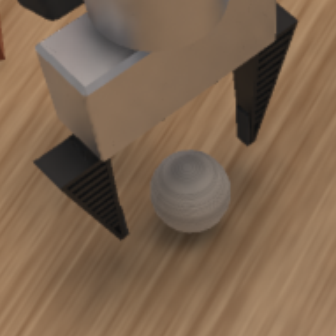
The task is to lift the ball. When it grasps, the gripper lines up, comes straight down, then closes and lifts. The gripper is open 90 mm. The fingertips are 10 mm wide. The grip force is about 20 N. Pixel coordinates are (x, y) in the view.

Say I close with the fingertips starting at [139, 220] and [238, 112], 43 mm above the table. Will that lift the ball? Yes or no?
No
